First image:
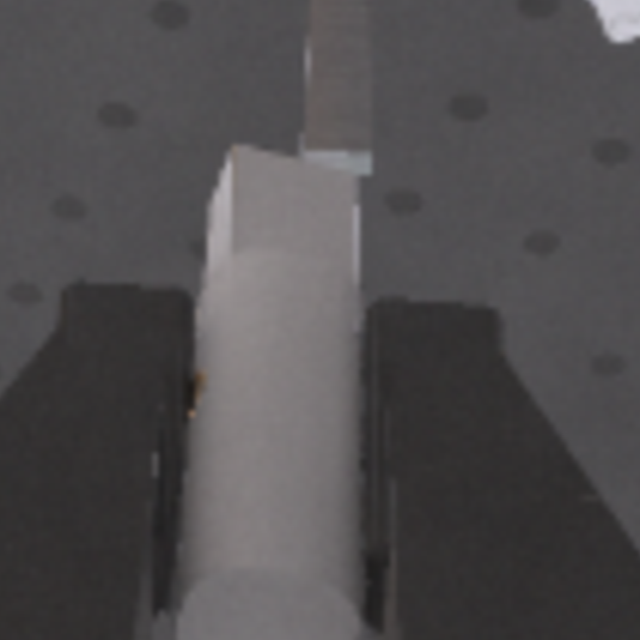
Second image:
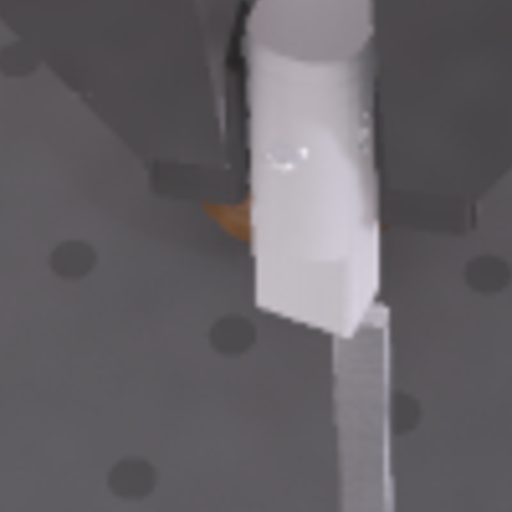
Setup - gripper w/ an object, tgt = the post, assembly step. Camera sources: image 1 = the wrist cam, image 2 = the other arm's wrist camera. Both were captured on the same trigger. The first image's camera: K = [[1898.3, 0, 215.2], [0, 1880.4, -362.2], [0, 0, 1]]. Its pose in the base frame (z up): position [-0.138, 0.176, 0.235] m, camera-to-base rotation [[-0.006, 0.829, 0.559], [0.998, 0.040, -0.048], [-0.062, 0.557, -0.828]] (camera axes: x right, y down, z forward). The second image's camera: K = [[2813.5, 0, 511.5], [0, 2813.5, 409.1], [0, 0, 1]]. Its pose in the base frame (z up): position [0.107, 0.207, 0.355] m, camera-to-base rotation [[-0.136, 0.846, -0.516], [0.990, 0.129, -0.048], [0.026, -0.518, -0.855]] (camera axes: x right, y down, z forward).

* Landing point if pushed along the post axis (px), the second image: (318, 312)
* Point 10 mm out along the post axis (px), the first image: (336, 277)
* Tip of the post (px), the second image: (360, 313)
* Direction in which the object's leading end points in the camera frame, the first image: [0.06, -0.45, 0.89]
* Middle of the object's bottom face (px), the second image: (317, 298)
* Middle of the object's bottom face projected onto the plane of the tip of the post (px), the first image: (285, 164)
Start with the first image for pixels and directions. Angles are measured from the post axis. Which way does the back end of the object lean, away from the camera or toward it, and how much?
Toward the camera, 7 degrees.
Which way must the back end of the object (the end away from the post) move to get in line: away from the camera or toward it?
Away from the camera
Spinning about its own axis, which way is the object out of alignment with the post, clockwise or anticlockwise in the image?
It's out clockwise.
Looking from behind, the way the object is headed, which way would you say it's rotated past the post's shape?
Clockwise.
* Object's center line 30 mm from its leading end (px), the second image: (313, 59)
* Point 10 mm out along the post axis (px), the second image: (358, 250)
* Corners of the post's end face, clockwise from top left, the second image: (334, 299), (390, 306), (386, 328), (330, 320)
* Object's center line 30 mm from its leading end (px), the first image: (269, 557)
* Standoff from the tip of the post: 2.2 mm
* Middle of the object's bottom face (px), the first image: (284, 188)
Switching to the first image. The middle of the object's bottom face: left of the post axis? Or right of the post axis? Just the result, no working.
Left
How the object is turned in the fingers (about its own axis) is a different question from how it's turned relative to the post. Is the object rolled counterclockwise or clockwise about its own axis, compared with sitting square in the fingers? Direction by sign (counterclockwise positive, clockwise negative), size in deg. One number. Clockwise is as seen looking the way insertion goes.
-15
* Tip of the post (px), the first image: (337, 162)
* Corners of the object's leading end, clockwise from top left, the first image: (234, 139), (359, 171), (332, 236), (209, 205)
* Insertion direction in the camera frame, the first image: [0.06, -0.56, 0.83]
